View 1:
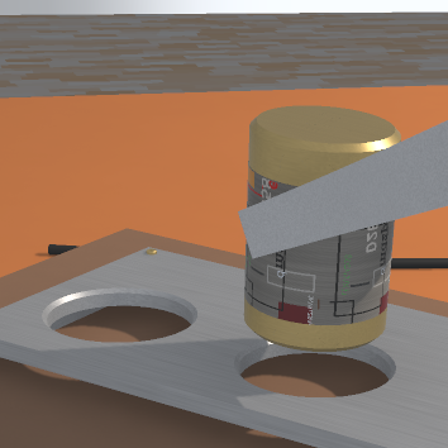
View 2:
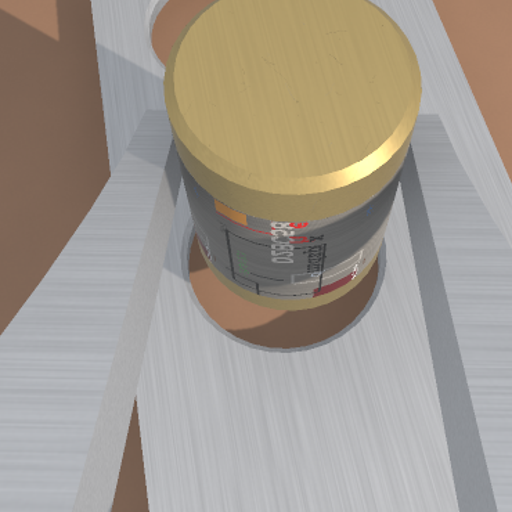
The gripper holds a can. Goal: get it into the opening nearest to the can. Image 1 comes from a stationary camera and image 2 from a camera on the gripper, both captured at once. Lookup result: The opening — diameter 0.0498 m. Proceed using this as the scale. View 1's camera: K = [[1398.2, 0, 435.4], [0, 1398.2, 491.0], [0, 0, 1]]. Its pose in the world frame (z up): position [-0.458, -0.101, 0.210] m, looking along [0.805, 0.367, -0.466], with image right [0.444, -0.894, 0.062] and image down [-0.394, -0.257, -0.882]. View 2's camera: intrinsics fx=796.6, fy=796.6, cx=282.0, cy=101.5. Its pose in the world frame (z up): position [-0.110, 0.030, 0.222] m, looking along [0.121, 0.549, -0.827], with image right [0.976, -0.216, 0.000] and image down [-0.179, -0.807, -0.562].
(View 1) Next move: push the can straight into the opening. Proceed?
Not yet. Move the can 2.5 mm toward the viewer. Then slide it straight in.
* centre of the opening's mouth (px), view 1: (315, 364)
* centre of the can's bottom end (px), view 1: (314, 325)
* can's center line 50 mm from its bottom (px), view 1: (323, 174)
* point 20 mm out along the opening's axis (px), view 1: (316, 306)
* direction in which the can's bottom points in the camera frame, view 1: [-0.09, 0.87, 0.49]
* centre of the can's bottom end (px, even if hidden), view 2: (289, 221)
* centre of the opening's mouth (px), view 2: (283, 249)
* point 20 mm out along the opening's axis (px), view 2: (283, 215)
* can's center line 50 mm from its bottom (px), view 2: (291, 116)
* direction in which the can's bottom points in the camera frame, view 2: [0.00, 0.53, 0.85]
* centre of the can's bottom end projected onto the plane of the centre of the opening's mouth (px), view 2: (289, 242)
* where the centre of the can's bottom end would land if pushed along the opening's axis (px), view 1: (314, 361)

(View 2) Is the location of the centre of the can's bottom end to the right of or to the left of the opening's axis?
right

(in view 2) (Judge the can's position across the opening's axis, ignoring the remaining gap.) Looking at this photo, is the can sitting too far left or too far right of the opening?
It's sitting too far right.

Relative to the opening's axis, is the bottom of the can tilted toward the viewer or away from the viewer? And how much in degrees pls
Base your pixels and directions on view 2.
away, 2°

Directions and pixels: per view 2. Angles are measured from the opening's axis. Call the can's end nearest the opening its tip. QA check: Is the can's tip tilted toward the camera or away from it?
The tip is tilted 2° away from the camera.

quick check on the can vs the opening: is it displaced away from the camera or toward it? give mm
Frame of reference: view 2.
away from the camera, 2.1 mm

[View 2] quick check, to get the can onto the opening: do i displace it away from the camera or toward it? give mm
toward the camera, 2.1 mm
